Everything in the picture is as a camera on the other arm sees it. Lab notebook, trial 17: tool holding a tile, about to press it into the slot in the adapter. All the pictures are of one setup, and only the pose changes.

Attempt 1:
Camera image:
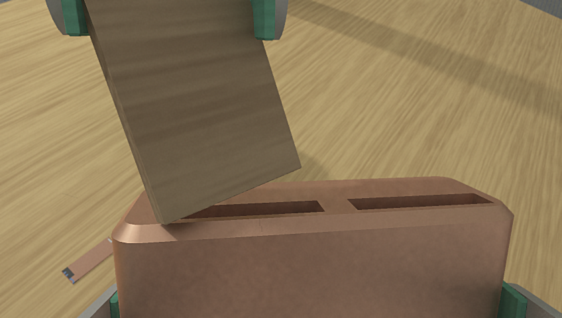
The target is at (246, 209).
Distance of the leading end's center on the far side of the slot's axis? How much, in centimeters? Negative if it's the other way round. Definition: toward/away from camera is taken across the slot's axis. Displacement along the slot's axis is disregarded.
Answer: -0.1

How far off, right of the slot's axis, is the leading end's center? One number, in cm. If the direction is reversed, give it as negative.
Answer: -0.2
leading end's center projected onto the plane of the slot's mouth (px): (235, 211)
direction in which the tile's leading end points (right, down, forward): [0.30, 0.95, 0.10]
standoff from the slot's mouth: 0.4 cm

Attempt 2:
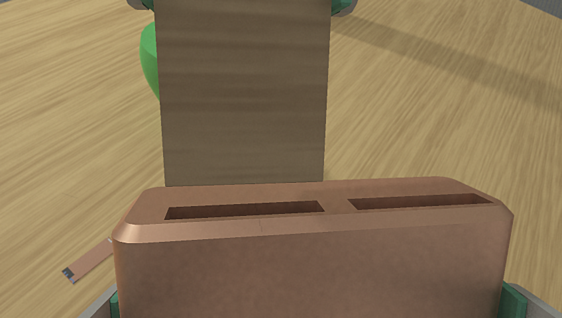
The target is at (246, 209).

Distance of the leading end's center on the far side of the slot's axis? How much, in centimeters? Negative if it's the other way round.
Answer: 0.0

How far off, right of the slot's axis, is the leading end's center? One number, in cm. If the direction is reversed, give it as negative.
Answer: 0.0
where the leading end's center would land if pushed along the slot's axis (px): (246, 209)
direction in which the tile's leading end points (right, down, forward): [-0.02, 0.97, 0.24]
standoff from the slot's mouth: 0.6 cm

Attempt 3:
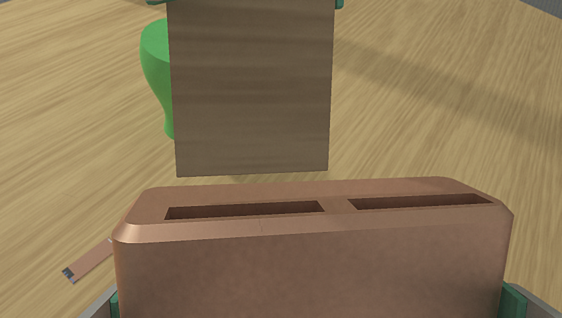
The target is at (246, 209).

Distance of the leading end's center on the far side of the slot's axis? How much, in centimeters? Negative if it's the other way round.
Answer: 0.3

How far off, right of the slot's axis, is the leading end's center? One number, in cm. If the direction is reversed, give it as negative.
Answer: 0.2
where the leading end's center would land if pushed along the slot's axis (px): (253, 204)
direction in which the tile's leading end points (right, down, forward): [-0.01, 0.97, 0.23]
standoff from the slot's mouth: 0.8 cm

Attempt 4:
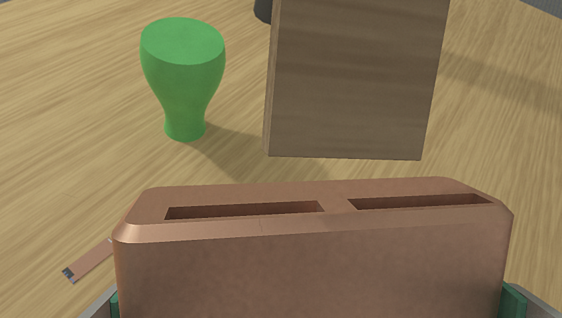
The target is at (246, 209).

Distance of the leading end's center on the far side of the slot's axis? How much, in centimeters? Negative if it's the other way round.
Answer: -0.2

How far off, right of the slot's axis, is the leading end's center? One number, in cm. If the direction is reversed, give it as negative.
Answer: 1.9
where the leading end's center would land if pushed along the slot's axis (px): (339, 216)
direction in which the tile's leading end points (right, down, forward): [-0.09, 0.97, 0.22]
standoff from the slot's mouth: 1.3 cm

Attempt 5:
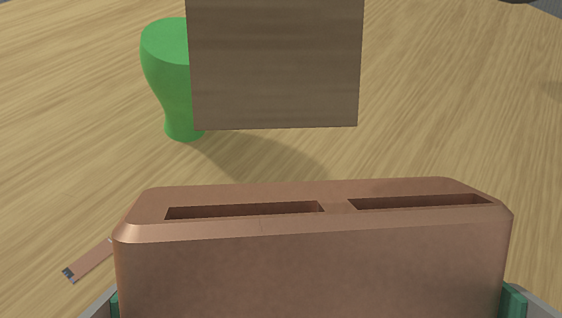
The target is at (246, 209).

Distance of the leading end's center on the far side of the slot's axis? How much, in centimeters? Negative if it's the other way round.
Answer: -0.1

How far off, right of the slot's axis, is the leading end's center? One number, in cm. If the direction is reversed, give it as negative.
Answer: 0.6
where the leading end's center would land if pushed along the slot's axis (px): (275, 210)
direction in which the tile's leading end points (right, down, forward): [0.00, 0.96, 0.28]
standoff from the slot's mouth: 1.8 cm

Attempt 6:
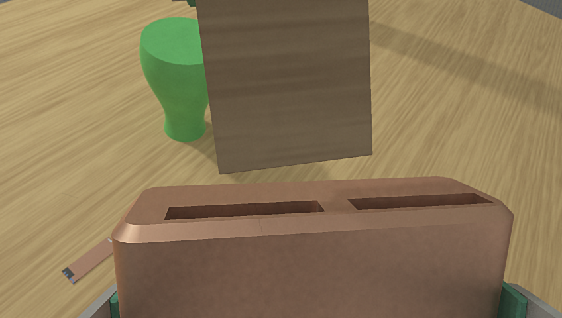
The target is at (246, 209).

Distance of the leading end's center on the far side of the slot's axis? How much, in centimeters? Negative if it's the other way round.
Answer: 0.1

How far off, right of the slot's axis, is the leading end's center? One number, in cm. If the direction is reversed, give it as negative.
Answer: 1.0
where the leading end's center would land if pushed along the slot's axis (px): (294, 208)
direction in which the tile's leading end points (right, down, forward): [0.09, 0.97, 0.25]
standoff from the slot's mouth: 1.0 cm

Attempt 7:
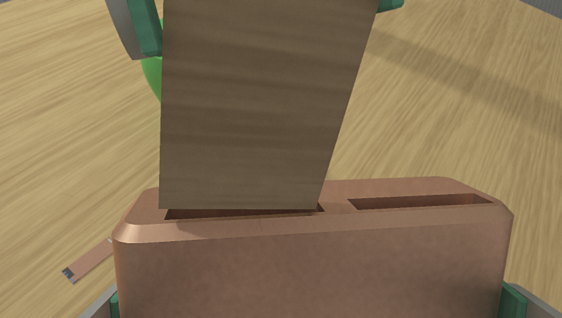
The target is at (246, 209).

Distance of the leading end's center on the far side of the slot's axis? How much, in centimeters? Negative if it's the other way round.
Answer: -0.2

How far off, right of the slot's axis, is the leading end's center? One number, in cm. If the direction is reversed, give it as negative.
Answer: -0.1
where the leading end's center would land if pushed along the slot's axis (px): (240, 212)
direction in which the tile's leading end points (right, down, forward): [-0.19, 0.84, 0.50]
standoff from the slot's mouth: 0.3 cm
